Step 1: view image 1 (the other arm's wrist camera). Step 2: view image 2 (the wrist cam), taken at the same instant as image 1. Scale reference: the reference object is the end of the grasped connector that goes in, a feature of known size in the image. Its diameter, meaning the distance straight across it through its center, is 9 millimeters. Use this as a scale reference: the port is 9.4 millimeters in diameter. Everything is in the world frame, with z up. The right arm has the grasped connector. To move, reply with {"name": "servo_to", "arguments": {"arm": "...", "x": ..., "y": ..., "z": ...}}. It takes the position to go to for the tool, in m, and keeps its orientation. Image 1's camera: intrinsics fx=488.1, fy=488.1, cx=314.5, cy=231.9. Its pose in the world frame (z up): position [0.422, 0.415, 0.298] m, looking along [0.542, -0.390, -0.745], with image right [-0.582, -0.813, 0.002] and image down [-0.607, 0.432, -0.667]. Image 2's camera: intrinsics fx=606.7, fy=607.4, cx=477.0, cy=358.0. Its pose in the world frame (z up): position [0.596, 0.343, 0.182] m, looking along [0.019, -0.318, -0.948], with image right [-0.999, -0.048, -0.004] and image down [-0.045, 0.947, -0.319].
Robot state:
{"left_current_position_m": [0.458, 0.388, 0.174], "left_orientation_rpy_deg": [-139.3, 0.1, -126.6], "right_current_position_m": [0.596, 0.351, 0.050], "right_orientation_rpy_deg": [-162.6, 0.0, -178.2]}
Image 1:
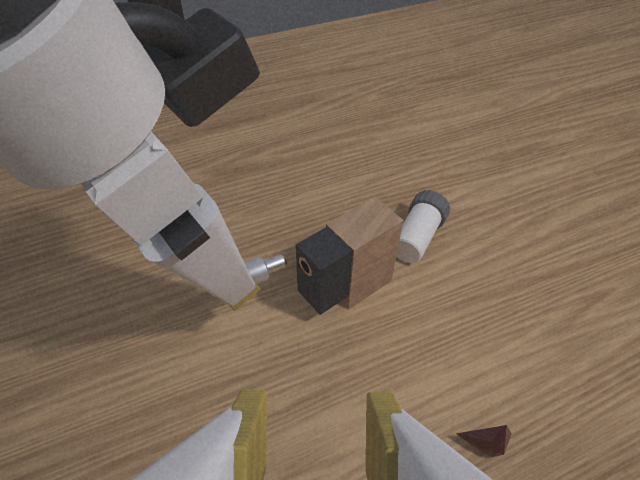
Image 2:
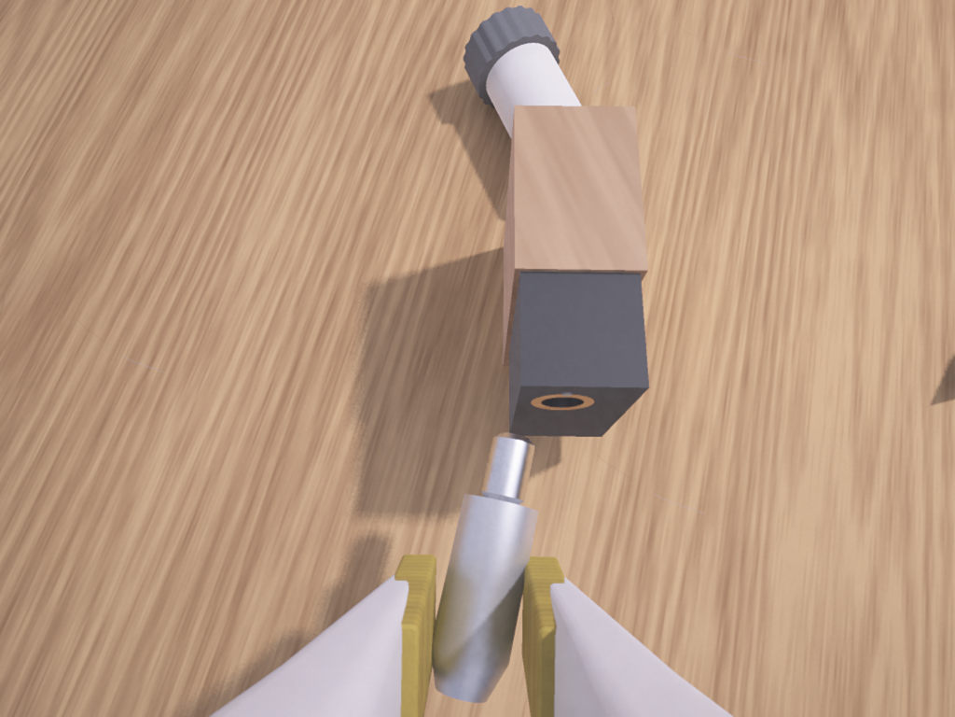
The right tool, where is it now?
[0.596, 0.351, 0.050]
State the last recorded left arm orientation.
[-139.3, 0.1, -126.6]
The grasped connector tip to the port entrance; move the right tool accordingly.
{"name": "servo_to", "arguments": {"arm": "right", "x": 0.586, "y": 0.342, "z": 0.047}}
